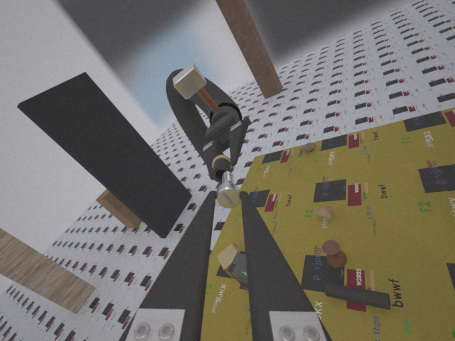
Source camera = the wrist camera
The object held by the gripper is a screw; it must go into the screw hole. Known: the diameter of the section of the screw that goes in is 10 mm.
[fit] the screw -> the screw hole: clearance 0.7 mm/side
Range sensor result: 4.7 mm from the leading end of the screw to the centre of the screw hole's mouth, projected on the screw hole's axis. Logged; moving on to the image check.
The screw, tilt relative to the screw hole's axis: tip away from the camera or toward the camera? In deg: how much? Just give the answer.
toward, 1°

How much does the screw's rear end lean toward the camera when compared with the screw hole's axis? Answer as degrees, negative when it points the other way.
-1
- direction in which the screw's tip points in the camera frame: [-0.01, -0.43, 0.90]

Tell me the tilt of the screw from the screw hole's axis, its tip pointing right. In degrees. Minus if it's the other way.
-1

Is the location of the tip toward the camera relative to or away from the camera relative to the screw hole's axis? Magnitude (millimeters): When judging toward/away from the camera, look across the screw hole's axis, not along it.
toward, 1.5 mm
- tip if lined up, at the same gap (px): (221, 177)
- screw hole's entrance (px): (221, 174)
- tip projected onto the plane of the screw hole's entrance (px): (227, 173)
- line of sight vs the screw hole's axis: 25°
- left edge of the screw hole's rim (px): (215, 174)
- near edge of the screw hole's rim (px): (221, 169)
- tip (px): (227, 175)
